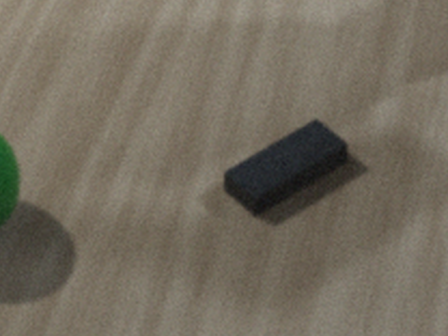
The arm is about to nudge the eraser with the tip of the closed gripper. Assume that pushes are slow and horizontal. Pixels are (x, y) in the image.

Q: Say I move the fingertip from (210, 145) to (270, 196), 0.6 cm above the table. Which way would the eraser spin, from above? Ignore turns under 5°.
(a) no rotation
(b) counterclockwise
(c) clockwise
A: b
